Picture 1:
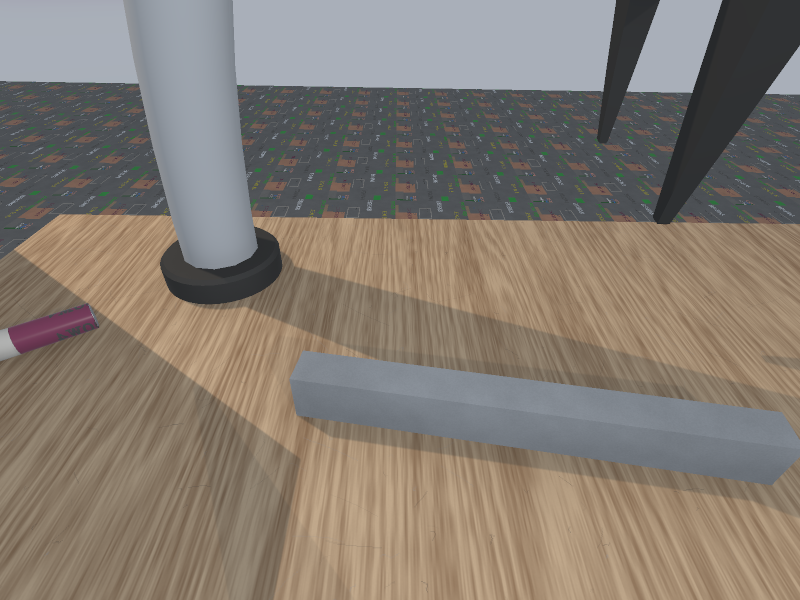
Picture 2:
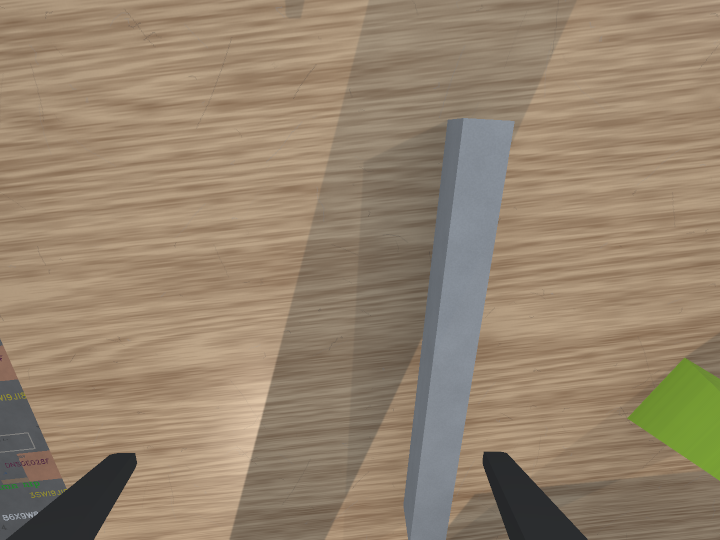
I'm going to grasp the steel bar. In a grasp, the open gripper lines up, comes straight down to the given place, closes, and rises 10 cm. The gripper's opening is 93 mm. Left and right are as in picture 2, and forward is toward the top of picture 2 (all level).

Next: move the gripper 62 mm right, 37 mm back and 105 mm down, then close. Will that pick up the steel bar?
Yes.

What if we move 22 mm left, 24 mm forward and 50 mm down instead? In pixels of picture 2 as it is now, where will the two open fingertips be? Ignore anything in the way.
(131, 303) and (388, 304)

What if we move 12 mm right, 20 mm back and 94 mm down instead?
(260, 348) and (445, 348)

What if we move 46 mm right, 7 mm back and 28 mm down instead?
(317, 409) and (589, 408)

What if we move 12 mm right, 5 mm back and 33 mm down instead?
(222, 398) and (488, 398)

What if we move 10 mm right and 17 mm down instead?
(196, 414) and (496, 414)

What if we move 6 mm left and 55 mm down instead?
(190, 351) and (425, 352)

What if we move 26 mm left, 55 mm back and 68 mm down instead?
(173, 441) and (373, 441)
